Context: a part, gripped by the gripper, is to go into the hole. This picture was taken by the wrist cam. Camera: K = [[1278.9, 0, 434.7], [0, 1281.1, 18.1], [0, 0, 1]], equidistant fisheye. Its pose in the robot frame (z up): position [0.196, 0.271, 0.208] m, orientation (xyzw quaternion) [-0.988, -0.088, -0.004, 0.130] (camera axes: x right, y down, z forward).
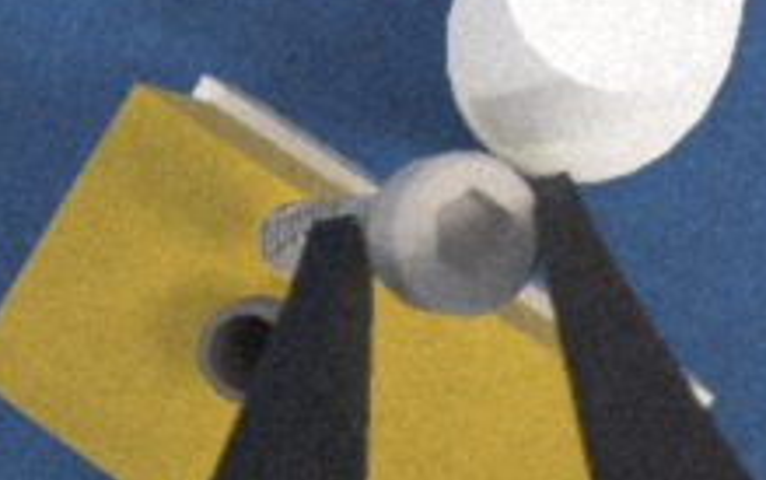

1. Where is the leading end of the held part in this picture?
[292, 239]
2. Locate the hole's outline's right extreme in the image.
[287, 354]
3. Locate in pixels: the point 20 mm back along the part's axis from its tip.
[361, 237]
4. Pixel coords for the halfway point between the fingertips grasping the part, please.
[448, 232]
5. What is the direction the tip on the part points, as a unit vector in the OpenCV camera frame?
[-0.41, 0.17, 0.89]
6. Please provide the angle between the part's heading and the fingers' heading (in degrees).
34
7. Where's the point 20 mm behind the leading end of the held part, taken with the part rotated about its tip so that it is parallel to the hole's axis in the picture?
[254, 250]
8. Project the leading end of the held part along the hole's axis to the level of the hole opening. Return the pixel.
[297, 237]
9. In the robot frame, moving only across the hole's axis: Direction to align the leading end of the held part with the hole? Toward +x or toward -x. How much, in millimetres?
3.2 mm -x
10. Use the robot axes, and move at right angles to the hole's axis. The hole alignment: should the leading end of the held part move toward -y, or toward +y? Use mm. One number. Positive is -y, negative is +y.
13.3
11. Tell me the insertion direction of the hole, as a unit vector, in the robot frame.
[0.06, 0.15, -0.99]
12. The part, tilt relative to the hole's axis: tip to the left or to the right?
left
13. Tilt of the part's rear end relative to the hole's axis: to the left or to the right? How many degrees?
28° right
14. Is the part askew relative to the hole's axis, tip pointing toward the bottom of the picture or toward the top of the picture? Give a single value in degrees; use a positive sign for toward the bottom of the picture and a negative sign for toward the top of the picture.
3
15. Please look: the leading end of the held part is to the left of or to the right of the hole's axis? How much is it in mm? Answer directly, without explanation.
5.5 mm right
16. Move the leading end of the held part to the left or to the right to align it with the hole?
left
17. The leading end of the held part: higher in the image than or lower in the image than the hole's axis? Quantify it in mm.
12.7 mm higher
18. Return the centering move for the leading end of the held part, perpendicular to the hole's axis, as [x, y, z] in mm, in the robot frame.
[-3.2, -13.3, -2.2]
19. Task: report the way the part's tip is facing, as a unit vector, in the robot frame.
[-0.39, 0.00, -0.92]
